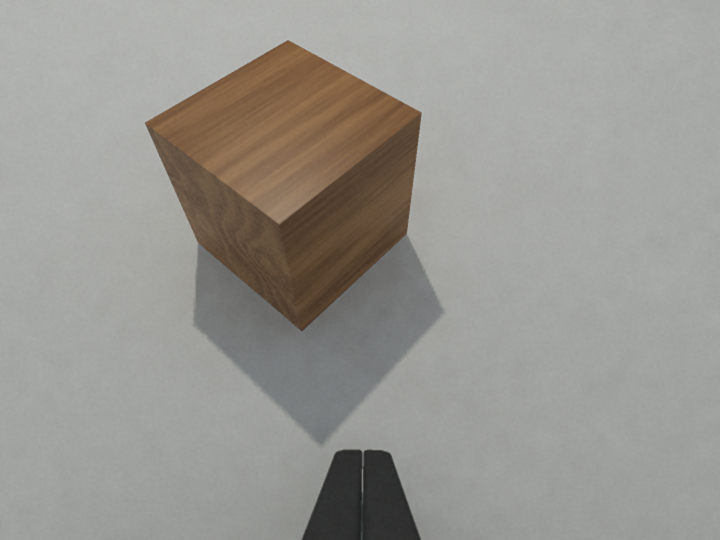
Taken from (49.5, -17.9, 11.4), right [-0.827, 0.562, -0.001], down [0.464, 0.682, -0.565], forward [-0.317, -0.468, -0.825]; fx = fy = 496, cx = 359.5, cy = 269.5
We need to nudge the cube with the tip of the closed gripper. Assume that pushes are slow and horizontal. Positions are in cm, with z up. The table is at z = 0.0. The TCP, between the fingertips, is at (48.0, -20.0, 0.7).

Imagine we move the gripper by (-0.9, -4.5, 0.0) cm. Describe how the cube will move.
It slides, and turns clockwise by about 5° (seen from above).
